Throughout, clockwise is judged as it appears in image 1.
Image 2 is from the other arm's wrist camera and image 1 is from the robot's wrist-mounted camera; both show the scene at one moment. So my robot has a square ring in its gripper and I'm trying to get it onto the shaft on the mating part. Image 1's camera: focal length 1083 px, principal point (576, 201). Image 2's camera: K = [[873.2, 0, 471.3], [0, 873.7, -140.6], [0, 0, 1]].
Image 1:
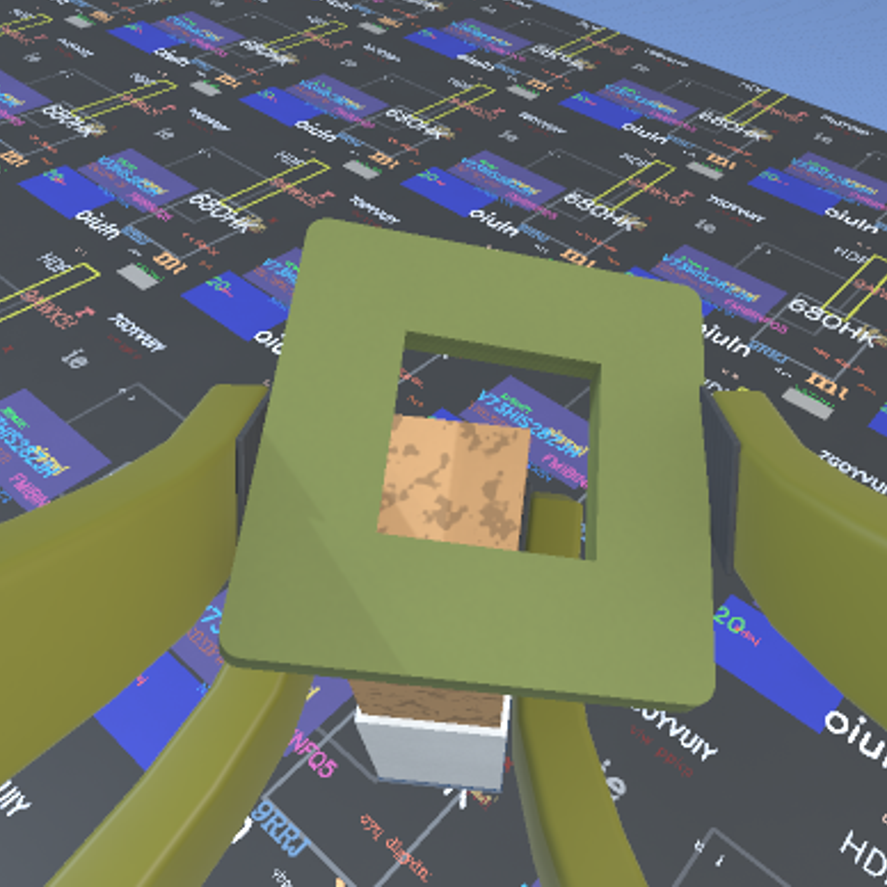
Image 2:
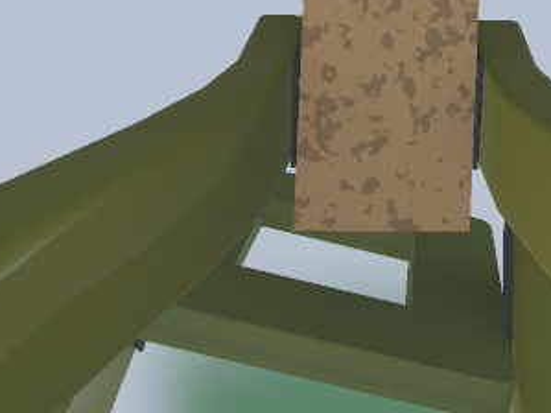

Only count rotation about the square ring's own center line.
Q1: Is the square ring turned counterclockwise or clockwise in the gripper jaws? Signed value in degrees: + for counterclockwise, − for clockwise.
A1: -3

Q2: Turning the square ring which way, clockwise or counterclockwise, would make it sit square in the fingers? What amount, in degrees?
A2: counterclockwise, 3°

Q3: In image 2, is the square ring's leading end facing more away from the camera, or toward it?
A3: toward
